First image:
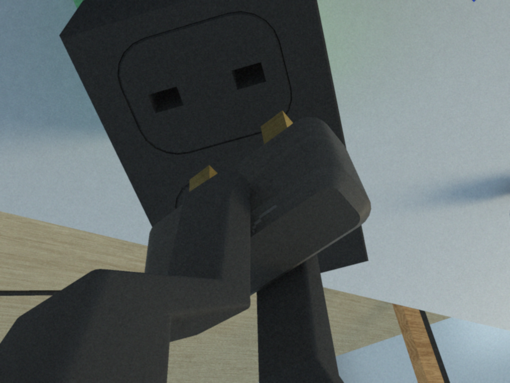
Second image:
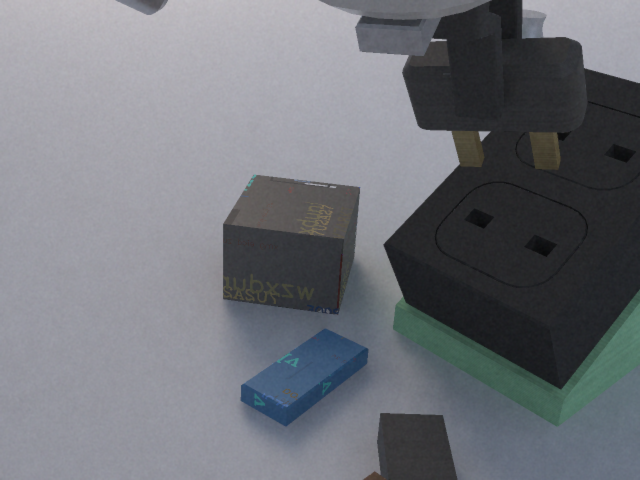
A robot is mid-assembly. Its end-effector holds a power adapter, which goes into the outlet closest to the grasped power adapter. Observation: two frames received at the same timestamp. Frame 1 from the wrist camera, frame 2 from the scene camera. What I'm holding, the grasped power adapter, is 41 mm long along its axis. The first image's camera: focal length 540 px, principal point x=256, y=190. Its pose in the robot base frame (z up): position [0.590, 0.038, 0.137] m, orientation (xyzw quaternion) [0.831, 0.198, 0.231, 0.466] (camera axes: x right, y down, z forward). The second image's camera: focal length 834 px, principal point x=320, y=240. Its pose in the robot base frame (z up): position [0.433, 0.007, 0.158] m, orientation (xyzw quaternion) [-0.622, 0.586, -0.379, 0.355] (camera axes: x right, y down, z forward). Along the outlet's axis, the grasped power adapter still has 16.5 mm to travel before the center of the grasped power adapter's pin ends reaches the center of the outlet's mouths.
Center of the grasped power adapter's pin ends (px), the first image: x=239, y=150
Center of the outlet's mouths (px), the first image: x=207, y=88
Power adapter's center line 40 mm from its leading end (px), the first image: x=253, y=262
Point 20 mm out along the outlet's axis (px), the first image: x=208, y=124
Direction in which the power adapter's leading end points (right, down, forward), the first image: [-0.09, -0.55, 0.83]
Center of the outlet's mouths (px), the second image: x=508, y=231
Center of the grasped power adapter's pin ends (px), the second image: x=509, y=164
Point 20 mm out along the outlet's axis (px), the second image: x=498, y=185
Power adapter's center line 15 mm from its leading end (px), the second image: x=502, y=125
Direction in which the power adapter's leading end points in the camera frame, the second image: [0.30, 0.64, 0.71]
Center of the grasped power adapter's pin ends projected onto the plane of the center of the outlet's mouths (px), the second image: x=517, y=202
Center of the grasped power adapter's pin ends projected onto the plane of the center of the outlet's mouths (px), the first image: x=235, y=119
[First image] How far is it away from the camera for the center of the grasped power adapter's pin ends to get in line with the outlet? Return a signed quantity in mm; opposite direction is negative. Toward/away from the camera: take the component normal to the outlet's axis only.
-9
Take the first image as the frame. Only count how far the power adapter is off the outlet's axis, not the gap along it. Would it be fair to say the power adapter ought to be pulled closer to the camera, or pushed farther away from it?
pulled
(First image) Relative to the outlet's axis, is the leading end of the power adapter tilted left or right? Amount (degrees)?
0 deg
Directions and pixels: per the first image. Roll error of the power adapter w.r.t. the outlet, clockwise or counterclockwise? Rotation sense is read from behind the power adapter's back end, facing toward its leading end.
Counterclockwise
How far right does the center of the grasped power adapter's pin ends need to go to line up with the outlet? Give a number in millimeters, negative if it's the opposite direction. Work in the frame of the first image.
-7
